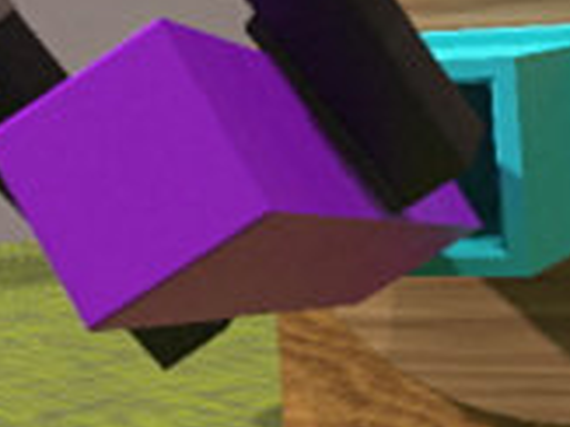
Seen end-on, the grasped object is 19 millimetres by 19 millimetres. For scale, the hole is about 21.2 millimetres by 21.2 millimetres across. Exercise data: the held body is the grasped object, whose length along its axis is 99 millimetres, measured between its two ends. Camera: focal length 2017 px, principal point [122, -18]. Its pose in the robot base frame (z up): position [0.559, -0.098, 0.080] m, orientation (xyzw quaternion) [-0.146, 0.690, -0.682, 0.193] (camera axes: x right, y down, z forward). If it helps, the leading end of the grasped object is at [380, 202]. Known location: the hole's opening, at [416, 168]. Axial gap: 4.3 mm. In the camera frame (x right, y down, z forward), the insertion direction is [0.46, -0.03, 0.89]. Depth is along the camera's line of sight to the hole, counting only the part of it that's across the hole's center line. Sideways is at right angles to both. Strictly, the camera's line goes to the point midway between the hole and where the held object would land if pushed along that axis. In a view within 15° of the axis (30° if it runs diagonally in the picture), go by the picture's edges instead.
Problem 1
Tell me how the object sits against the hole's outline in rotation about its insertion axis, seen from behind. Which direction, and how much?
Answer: Counterclockwise, 31 degrees
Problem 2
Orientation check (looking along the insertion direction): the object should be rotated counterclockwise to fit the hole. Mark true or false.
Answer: False
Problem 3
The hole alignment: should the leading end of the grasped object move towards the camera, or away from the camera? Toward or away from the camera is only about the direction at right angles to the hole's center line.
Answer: Towards
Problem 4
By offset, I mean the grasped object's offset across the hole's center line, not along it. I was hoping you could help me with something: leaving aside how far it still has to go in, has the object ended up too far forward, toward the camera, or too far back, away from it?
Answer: back
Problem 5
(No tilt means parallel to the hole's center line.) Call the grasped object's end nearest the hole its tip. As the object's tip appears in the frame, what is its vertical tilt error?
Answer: Tip tilted down
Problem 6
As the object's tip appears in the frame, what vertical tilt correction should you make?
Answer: Tip tilted up
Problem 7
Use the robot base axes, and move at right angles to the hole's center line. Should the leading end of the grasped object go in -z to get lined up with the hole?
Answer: No
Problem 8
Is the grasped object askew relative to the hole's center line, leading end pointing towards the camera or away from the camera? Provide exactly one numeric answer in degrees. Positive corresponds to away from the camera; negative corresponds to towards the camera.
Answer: 10
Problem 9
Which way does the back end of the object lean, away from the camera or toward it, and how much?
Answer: Toward the camera, 10 degrees.
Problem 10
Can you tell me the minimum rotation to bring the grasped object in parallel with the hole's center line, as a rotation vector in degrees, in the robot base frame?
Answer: [-8, 0, -8]
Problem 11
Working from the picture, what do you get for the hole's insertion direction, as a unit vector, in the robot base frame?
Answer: [0.00, -1.00, 0.00]
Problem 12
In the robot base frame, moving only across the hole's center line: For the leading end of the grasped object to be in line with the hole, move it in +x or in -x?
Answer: -x
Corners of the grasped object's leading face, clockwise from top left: [282, 179], [403, 100], [482, 226], [358, 305]
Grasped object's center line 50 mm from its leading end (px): [278, 191]
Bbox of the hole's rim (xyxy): [334, 83, 501, 250]
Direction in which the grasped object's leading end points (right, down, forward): [0.34, 0.13, 0.93]
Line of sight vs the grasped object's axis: 12°
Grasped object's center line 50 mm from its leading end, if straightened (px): [216, 259]
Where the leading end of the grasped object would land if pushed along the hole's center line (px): [392, 198]
